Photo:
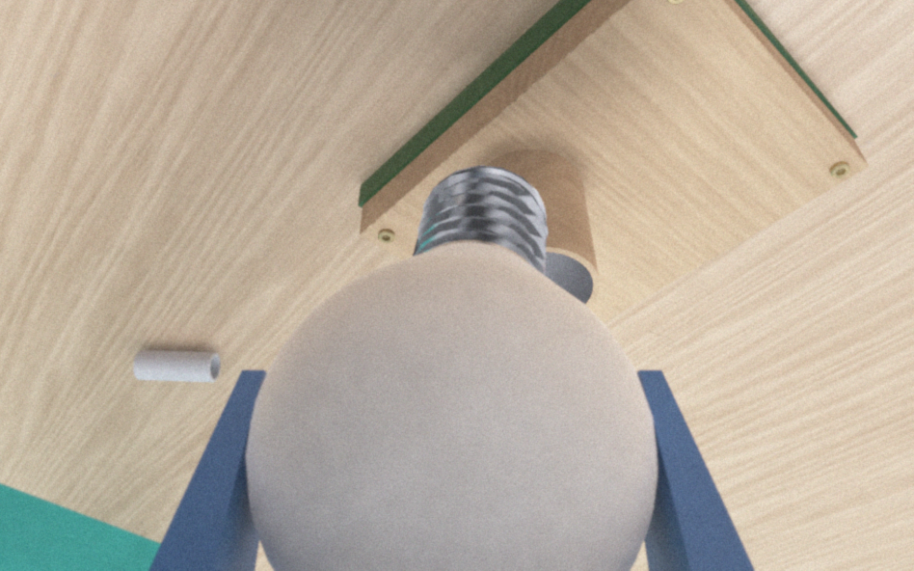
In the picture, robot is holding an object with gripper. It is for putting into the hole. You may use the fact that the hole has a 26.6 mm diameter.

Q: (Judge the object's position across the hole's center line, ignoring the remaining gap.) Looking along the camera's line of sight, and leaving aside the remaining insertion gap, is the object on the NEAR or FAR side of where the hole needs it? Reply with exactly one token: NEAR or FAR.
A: NEAR
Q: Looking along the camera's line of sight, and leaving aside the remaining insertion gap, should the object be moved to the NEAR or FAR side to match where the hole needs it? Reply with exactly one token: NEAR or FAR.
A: FAR
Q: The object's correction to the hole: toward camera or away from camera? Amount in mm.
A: Away from camera, 28.6 mm.
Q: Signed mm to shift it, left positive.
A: -10.0 mm
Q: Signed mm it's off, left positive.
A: 10.0 mm
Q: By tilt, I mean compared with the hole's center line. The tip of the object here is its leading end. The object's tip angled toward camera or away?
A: away
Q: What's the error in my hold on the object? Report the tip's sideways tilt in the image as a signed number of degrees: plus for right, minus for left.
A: 6°
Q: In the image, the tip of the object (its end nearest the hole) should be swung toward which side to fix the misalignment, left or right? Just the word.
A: left
